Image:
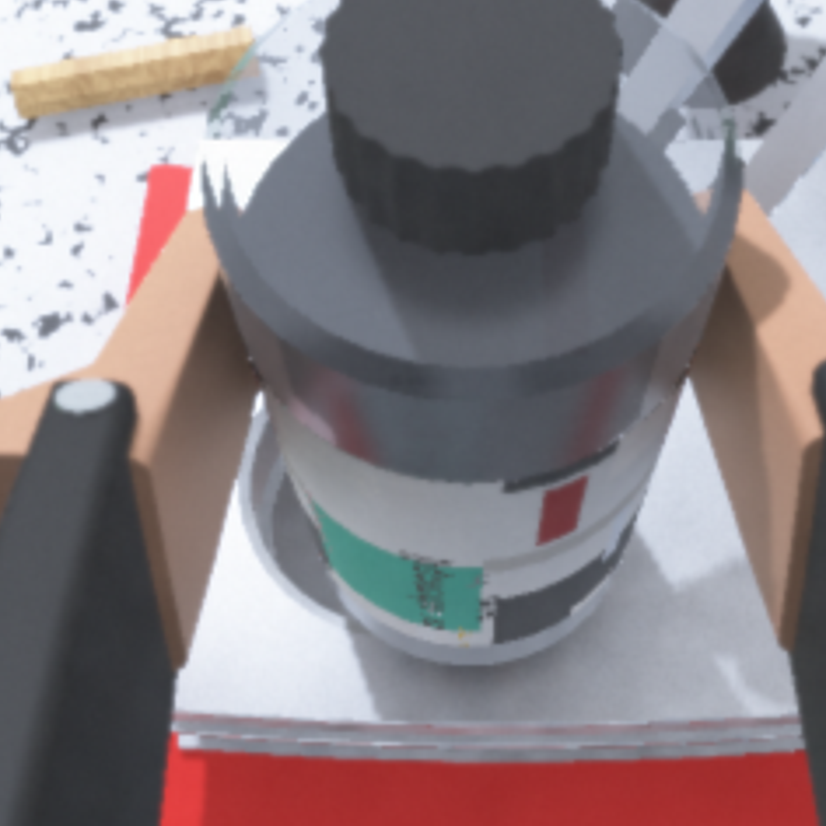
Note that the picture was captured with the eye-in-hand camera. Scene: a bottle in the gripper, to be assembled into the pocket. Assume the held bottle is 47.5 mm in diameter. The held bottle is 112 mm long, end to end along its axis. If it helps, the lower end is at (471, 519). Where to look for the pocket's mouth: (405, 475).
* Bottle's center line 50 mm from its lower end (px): (471, 384)
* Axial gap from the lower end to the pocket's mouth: 7 mm
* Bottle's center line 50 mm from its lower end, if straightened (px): (464, 384)
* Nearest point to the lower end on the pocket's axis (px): (403, 460)
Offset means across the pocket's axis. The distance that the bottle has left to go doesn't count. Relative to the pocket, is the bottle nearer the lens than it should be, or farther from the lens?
Nearer
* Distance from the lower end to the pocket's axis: 15 mm
